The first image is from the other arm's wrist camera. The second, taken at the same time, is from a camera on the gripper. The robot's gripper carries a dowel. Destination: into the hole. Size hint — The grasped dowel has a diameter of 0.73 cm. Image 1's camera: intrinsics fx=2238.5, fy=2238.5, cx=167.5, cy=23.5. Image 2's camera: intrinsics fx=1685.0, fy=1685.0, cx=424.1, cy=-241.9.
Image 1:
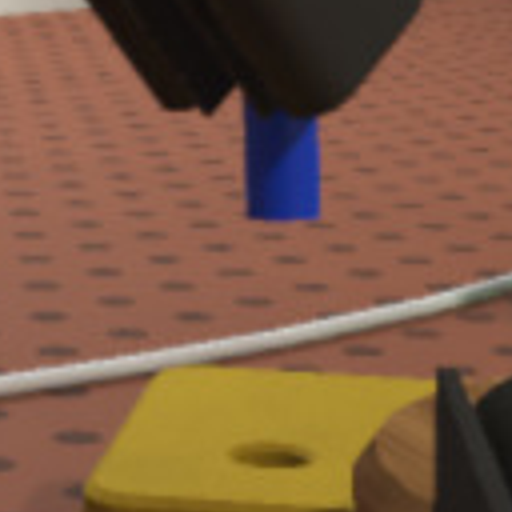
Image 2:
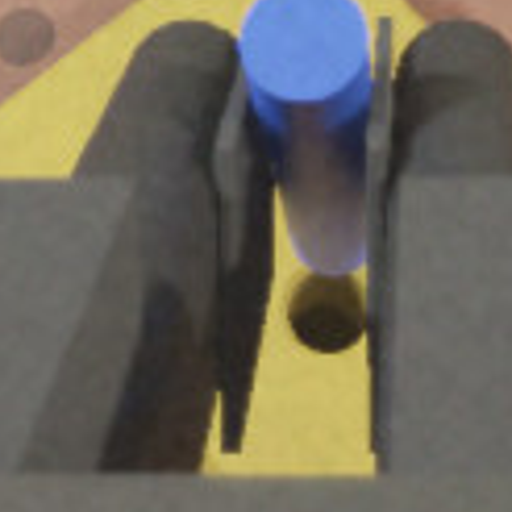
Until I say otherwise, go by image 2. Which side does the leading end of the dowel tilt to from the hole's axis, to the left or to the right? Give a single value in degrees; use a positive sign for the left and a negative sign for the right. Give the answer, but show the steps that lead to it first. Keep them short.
Leading end at (335, 228)
30 mm back along its center line: (313, 96)
If it were straight, that would be at (355, 97)
The difference has a component of 41.3 px to the left
At about 16.27 px/mm, that's 41.3 / 16.27 = 2.5 mm
Its top leans asin(2.5 / 30) = 5° that way, so its leading end points to the right
Final answer: -5
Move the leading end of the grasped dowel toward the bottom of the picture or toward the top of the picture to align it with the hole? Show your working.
Leading end at (335, 228), hole at (329, 308)
Gap along the axis ≈ 23.2 mm
Pushed straight in, it lands at (325, 298)
Its miss has a component of 10.0 px toward the top of the picture
Scale that way ≈ 11.6 px/mm
Offset = 10.0 / 11.6 = 0.9 mm
Final answer: Down
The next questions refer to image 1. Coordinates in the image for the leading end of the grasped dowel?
(283, 216)
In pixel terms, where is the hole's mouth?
(271, 455)
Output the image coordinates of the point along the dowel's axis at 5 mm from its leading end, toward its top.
(281, 165)
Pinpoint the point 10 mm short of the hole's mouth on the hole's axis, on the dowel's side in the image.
(275, 353)
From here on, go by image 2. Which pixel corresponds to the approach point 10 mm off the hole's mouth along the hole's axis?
(334, 281)
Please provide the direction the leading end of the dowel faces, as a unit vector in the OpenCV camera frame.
[0.00, 0.51, 0.86]
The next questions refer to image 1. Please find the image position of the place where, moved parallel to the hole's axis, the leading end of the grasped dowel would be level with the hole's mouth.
(275, 452)
